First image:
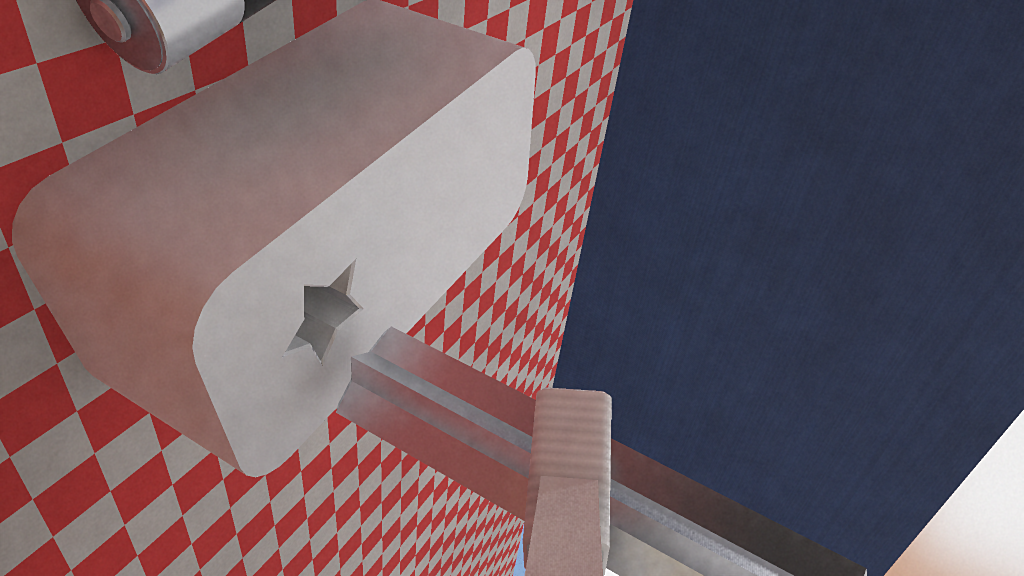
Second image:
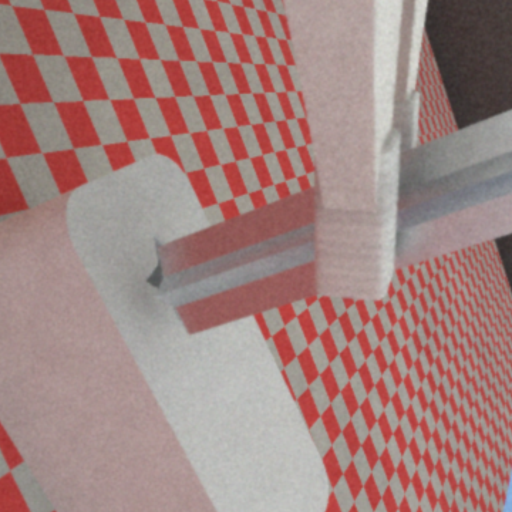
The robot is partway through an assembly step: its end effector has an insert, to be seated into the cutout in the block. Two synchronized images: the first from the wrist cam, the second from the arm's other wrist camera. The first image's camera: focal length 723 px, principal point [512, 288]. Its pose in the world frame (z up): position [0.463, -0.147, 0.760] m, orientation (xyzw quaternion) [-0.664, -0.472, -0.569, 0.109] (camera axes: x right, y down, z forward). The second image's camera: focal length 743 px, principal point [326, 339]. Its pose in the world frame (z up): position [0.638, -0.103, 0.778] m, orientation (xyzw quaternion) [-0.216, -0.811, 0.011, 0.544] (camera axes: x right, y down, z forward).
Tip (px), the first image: [366, 371]
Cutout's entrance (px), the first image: [327, 315]
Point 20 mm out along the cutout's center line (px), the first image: [449, 379]
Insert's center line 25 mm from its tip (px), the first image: [517, 453]
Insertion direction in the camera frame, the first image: [-0.86, -0.39, 0.33]
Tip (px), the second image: [178, 290]
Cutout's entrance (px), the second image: [176, 277]
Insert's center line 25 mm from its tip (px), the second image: [320, 240]
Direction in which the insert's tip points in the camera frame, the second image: [-0.88, 0.25, 0.41]
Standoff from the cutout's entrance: 5 mm
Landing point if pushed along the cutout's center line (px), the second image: [151, 299]
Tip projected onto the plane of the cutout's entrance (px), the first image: [337, 355]

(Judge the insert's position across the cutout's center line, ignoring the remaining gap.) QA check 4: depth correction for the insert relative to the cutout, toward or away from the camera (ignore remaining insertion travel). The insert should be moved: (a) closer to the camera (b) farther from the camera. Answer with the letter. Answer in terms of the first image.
a

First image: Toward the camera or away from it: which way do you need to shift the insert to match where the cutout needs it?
Toward

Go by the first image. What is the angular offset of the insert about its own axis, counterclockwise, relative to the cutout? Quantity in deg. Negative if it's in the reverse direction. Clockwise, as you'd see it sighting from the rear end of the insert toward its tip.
+5

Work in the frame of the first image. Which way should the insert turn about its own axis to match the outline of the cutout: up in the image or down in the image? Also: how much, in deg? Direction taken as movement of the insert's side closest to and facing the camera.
5 degrees up

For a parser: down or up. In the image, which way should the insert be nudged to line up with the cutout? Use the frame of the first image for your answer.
up

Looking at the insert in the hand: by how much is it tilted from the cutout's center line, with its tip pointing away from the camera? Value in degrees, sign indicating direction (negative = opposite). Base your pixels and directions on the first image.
0
